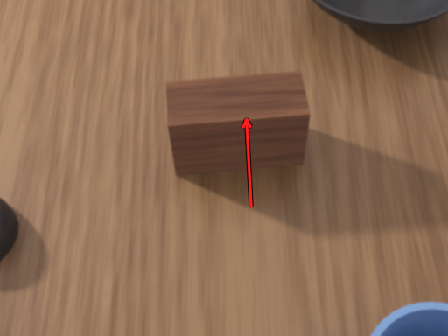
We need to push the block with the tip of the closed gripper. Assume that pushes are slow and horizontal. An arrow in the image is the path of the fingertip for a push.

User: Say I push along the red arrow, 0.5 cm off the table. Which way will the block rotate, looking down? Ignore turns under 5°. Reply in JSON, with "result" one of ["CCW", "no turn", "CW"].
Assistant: {"result": "CCW"}
